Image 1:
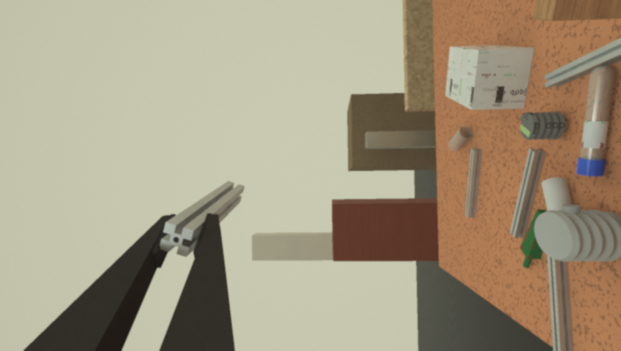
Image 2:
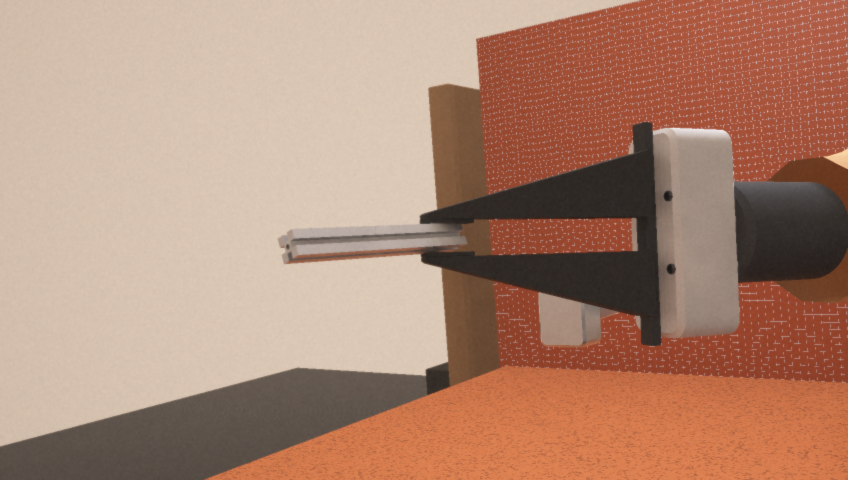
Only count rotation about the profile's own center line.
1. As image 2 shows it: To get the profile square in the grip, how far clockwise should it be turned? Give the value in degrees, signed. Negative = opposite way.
18
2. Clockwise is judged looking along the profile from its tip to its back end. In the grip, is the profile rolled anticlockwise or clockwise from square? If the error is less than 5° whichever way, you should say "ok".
Anticlockwise
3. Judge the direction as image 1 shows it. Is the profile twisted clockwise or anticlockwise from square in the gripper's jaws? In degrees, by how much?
18° clockwise
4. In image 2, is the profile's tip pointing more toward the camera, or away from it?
Toward
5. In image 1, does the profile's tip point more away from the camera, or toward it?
Away
